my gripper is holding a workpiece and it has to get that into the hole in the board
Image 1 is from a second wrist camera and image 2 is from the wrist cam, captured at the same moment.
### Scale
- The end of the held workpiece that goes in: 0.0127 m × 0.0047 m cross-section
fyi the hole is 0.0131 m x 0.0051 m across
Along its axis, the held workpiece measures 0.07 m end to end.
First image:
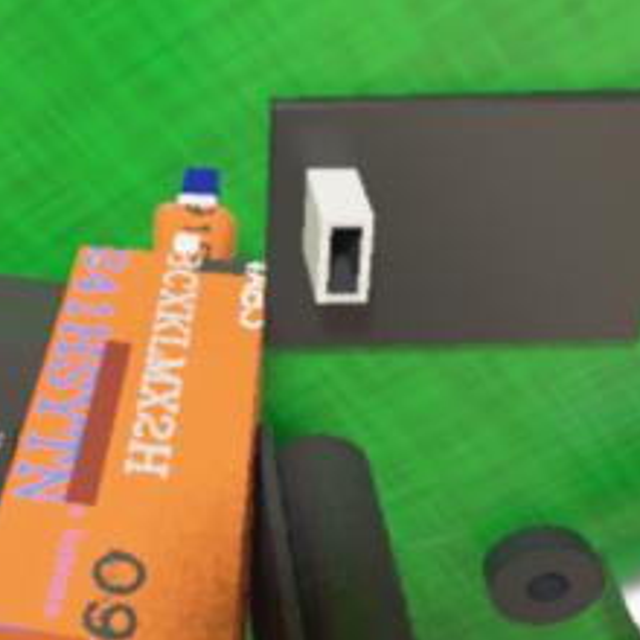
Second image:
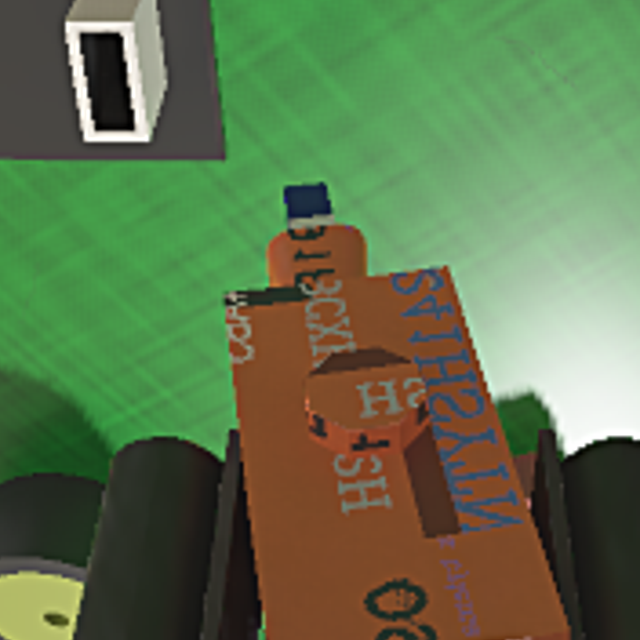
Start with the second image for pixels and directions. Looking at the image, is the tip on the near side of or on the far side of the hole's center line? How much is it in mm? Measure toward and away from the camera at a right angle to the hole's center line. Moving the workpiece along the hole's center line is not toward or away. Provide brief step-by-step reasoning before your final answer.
The second image: tip at [306, 224], hole at [107, 83]
The first image: tip at [204, 200], hole at [344, 260]
Let g be the gap along the axis, d the offset away from the second image's camera, and s the offset to the right in the second image
s ≈ 25.1 mm
In the second image it looks 6.9 mm out along the axis: 0.55 g + 0.82 d - 0.14 s = 6.9
In the first image it looks -12.6 mm out along the axis: 0.65 g - 0.64 d - 0.42 s = -12.6
Solving: g = 5.6 mm, d = 8.9 mm
Final answer: 8.9 mm to the far side
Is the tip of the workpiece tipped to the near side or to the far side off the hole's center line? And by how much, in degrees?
4° to the far side
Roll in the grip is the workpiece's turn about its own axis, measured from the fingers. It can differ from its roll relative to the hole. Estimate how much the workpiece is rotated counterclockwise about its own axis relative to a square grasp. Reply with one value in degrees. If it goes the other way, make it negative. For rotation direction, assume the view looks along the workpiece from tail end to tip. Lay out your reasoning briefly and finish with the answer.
Across its tip, its midline runs from [288, 226] to [325, 222]
Square in the fingers, that would run from [288, 226] to [325, 223]
So it's rolled about 2° counterclockwise
Final answer: 2
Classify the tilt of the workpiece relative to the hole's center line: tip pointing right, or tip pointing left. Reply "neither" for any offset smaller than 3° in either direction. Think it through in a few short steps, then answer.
Tip at [306, 224]
50 mm back along its center line: [379, 574]
If it were straight, that would be at [273, 591]
The difference has a component of 96.5 px right
At about 12.36 px/mm, that's 96.5 / 12.36 = 7.8 mm
Its tail end leans asin(7.8 / 50) = 9° that way, so its tip points left
Final answer: left
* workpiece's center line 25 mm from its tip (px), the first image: [181, 331]
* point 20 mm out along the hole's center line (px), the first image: [375, 359]
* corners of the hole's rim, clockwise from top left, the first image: [330, 225], [364, 224], [358, 294], [325, 295]
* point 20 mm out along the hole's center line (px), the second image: [67, 188]
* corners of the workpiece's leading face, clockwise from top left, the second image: [285, 186], [322, 182], [327, 261], [292, 265]
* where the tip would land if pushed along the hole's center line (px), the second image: [309, 195]
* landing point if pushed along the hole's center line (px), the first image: [201, 177]
